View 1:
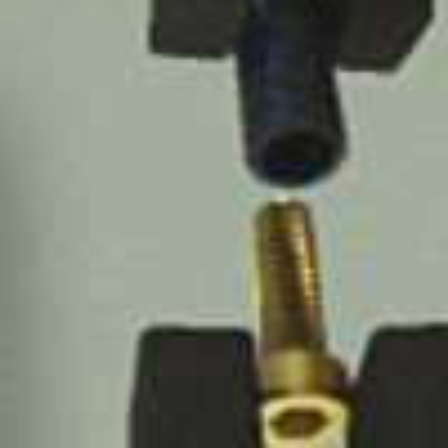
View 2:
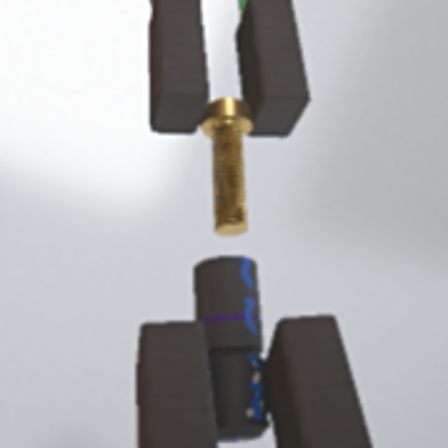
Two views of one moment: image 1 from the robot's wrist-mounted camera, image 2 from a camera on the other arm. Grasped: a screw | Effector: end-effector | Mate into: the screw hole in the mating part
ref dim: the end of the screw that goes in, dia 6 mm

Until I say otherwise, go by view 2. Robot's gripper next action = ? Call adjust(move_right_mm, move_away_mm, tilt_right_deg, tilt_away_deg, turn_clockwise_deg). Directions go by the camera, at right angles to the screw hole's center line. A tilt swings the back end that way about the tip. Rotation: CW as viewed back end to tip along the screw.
adjust(-1.4, -2.1, -2, 1, 0)
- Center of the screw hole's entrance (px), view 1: x=297, y=156
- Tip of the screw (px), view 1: x=281, y=217
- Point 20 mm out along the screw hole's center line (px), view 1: x=319, y=312
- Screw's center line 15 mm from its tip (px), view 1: x=292, y=337
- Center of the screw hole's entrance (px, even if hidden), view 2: x=224, y=265
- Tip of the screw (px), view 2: x=231, y=231
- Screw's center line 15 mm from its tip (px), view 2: x=227, y=153
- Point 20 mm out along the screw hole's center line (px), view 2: x=216, y=158
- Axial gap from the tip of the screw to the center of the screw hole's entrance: 6.9 mm
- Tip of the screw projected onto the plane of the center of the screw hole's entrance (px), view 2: x=233, y=268
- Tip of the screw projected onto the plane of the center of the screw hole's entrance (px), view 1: x=275, y=167
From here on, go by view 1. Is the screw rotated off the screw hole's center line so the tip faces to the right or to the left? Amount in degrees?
Right, 1 degree
